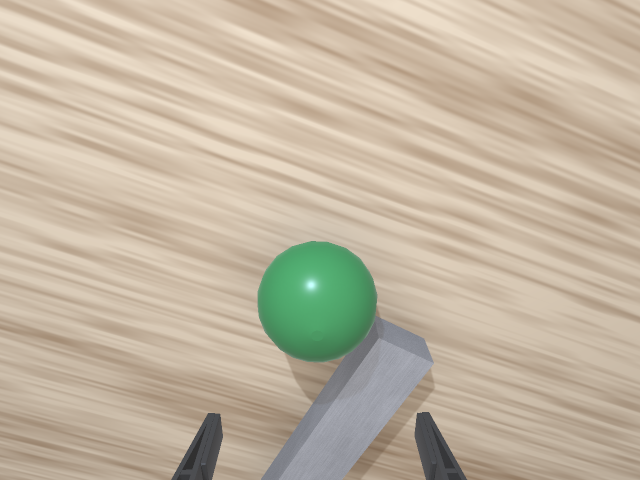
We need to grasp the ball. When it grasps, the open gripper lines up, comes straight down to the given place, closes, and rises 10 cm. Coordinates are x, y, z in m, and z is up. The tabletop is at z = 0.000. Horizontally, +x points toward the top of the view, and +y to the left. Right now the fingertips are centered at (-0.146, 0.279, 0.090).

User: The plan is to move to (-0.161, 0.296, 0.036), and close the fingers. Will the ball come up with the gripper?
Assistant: No.
